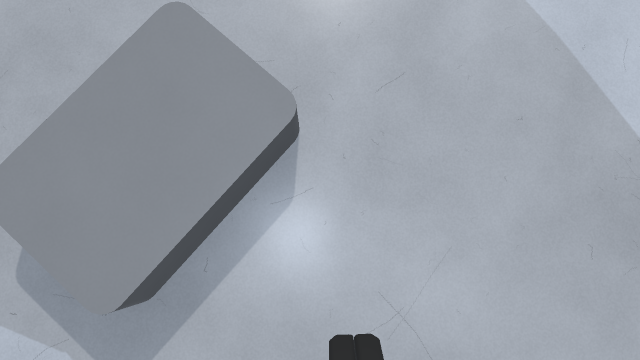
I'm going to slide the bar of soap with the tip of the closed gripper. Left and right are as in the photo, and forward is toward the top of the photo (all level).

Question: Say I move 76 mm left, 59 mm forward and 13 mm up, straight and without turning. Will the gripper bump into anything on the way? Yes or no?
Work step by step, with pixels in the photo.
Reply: Path of the gripper's tip: (353, 339) to (76, 122)
Height above the table: 14 mm to 27 mm
After 49 mm, a finger hits the bar of soap at (190, 230).
Answer: Yes
